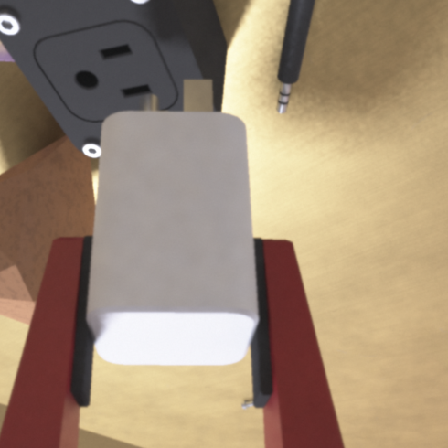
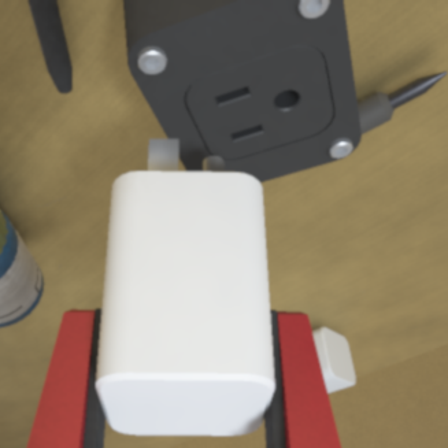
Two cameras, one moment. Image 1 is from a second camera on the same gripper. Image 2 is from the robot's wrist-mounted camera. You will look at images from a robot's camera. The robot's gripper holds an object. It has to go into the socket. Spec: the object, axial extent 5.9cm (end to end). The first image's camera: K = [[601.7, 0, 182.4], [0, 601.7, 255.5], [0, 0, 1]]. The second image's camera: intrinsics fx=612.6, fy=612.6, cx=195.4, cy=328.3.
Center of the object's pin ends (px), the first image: [174, 100]
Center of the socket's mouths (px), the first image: [107, 76]
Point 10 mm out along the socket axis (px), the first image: [100, 105]
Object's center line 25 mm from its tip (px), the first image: [173, 189]
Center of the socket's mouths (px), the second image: [261, 108]
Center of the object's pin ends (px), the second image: [187, 161]
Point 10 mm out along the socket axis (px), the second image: [268, 143]
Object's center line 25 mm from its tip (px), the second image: [186, 253]
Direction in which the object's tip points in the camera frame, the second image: [0.00, -0.89, 0.46]
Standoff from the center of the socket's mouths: 10 mm
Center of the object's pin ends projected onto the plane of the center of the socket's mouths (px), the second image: [183, 126]
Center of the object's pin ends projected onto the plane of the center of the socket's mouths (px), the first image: [179, 69]
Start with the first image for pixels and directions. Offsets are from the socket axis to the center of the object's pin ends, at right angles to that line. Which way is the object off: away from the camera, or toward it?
toward
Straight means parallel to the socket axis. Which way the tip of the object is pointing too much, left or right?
It points too much to the left.
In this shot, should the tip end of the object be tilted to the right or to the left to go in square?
It should be tilted to the right.
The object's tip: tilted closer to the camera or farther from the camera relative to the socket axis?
Closer
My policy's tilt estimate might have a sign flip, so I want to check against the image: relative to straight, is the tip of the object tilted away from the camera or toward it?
The tip is tilted toward the camera.
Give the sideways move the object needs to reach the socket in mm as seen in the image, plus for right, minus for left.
-17 mm
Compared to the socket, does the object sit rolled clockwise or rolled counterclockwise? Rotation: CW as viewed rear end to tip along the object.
Clockwise
